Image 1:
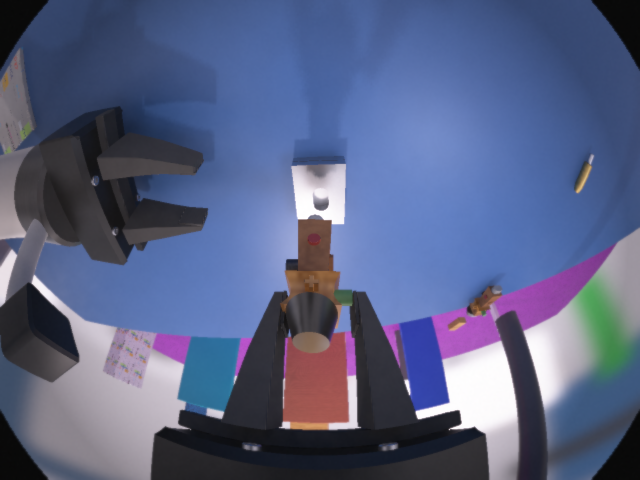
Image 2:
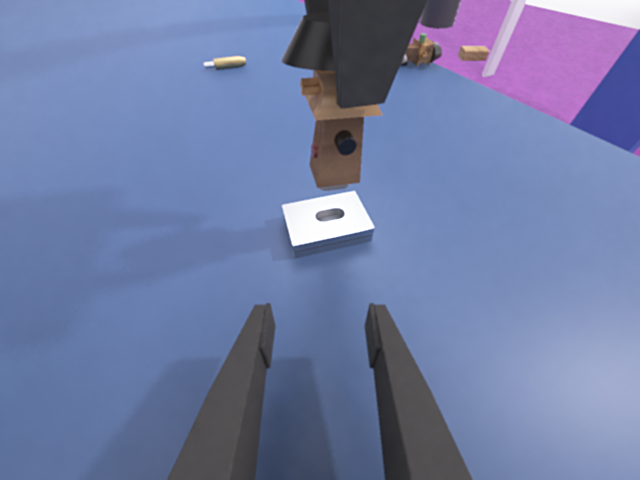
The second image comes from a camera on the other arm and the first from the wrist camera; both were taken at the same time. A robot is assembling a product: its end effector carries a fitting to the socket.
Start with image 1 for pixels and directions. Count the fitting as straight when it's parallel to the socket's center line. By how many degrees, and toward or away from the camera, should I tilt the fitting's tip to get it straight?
3 degrees, away from the camera.
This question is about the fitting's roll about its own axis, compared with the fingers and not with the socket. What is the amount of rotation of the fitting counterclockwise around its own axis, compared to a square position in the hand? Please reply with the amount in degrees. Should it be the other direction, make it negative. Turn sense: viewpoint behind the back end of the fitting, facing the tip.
0
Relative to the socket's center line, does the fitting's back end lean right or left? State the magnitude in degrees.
1 deg left
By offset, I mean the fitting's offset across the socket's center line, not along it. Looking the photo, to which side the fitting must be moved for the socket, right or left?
Right
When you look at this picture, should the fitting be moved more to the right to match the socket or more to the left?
right
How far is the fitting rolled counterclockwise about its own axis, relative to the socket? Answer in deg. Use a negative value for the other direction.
-2
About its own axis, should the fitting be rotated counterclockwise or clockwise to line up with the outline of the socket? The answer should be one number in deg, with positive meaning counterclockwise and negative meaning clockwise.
2
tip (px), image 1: [315, 225]
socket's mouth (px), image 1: [320, 200]
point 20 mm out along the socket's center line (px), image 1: [320, 222]
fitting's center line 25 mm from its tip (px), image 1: [313, 265]
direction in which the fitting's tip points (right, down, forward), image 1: [0.01, -0.74, 0.68]
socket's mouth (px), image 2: [330, 214]
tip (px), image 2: [332, 184]
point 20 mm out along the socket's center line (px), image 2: [331, 184]
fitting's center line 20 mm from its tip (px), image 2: [337, 144]
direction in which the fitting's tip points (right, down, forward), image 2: [-0.04, 0.63, 0.78]
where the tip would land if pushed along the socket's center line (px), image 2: [331, 218]
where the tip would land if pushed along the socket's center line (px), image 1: [316, 200]
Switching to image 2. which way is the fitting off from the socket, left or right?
right
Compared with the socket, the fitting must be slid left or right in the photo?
Left
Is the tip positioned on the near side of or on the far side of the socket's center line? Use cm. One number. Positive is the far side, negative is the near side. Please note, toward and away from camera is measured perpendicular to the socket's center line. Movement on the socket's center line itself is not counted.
-0.26
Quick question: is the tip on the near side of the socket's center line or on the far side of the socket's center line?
near side
